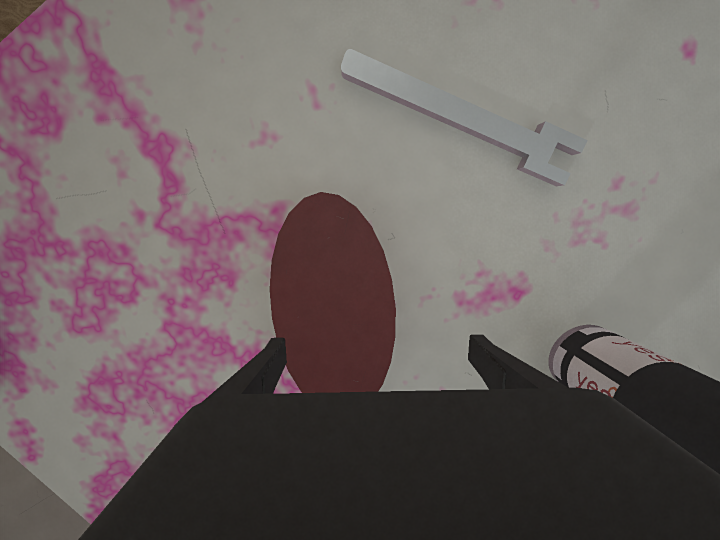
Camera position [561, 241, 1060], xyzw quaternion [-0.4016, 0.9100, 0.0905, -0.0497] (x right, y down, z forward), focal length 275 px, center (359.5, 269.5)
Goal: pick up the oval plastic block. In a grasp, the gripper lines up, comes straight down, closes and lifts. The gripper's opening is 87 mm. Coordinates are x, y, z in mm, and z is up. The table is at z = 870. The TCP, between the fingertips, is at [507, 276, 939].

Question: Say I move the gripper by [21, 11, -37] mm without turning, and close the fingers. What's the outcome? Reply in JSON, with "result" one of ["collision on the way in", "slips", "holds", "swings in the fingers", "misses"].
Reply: {"result": "holds"}

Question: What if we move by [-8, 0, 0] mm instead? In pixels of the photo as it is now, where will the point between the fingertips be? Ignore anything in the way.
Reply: [388, 360]

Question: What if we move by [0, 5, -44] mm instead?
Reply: [366, 320]

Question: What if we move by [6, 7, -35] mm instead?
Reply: [358, 321]

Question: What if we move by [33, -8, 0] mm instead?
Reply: [341, 289]

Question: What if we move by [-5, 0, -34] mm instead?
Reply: [379, 327]

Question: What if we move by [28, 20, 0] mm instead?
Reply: [306, 335]

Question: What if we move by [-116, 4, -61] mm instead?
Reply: [467, 415]

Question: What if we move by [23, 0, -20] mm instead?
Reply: [346, 302]
